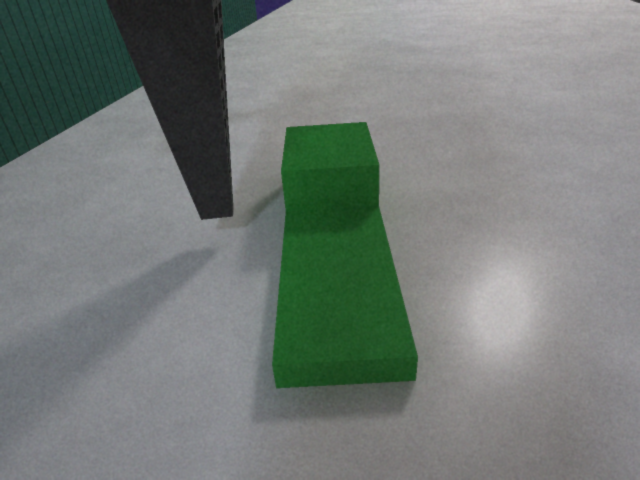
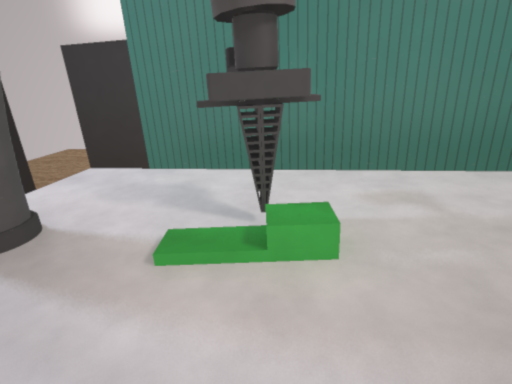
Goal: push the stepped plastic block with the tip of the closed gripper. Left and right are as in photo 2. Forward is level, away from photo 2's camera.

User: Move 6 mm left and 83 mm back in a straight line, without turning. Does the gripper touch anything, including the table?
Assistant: Yes
